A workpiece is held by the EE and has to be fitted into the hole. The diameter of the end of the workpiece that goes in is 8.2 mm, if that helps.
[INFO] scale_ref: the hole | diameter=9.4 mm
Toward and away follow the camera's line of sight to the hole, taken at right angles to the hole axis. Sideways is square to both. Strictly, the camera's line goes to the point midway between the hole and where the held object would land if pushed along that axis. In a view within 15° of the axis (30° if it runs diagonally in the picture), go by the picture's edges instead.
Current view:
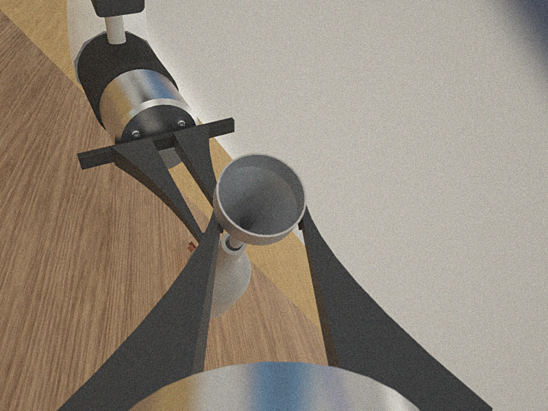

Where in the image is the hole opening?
(234, 242)

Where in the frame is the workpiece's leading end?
(235, 241)

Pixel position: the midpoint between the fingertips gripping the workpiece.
(260, 208)

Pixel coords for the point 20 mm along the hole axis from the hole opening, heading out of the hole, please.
(241, 229)

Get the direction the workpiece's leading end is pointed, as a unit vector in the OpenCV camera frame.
[-0.26, 0.40, 0.88]

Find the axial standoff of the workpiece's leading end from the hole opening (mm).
14.5 mm

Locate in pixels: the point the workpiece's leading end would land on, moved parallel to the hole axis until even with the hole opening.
(230, 250)

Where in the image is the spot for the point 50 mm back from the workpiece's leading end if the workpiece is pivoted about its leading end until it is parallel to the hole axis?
(257, 201)

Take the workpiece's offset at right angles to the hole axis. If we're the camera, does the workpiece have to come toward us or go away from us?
away from us

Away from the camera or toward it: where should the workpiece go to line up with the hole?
Away from it
